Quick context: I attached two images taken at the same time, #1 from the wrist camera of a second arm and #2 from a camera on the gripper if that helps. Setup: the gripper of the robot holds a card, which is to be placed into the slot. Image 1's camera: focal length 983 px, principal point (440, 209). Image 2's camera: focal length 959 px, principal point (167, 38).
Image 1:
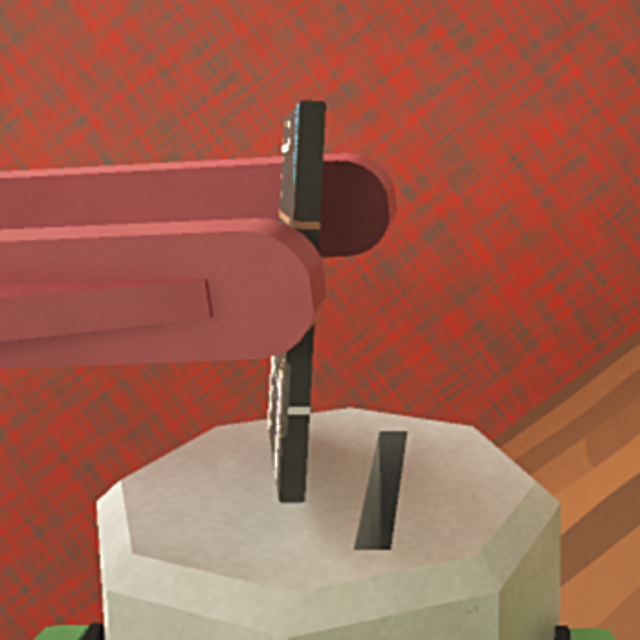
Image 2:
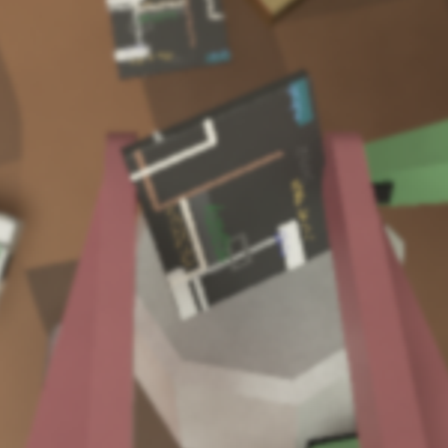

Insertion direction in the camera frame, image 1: [0.01, 0.99, 0.15]
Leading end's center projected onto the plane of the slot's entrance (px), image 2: (259, 284)
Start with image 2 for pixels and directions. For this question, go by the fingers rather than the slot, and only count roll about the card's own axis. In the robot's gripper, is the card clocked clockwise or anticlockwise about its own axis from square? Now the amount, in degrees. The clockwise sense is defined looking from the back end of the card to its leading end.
Anticlockwise, 20 degrees
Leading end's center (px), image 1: (284, 460)
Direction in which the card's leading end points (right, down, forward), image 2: [0.22, 0.76, 0.61]
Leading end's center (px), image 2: (259, 277)
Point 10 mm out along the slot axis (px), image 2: (251, 185)
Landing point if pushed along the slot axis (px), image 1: (284, 476)
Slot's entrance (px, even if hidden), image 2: (253, 229)
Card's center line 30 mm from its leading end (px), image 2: (219, 123)
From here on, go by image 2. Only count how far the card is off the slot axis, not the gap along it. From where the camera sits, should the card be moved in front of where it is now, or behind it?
behind
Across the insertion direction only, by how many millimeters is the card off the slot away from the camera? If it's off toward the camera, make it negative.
-9.3 mm
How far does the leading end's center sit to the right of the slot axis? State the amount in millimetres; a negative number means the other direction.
+0.6
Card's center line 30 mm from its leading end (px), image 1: (301, 132)
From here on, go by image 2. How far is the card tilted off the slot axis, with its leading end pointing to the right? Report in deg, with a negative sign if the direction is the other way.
+8
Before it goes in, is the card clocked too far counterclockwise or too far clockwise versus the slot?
counterclockwise
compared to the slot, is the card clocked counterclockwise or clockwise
counterclockwise
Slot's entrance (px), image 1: (384, 482)
